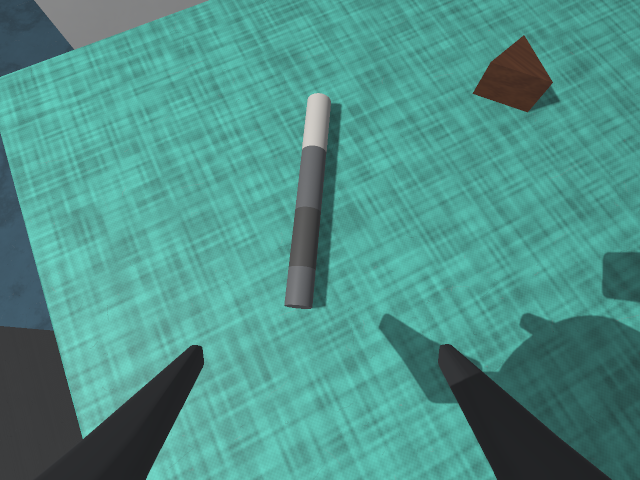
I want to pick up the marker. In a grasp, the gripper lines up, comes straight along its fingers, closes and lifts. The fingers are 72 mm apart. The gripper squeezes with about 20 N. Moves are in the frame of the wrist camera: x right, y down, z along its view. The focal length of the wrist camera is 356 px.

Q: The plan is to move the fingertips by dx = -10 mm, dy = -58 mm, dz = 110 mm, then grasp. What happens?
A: It's held firmly, and lifts cleanly.

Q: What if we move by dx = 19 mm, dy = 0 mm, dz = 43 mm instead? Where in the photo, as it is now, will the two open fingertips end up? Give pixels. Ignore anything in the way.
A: [280, 322] and [449, 321]

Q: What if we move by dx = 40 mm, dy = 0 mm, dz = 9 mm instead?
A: [332, 346] and [549, 345]

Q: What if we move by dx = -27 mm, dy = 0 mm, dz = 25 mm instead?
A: [152, 333] and [344, 333]

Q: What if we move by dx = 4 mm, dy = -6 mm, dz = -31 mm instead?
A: [173, 371] and [501, 370]

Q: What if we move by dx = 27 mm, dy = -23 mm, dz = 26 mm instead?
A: [296, 271] and [486, 270]

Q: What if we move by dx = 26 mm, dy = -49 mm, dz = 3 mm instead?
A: [290, 196] and [519, 195]

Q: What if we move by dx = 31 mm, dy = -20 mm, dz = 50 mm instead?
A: [310, 273] and [472, 272]

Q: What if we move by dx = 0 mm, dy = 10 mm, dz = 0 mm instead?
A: [201, 386] and [437, 385]
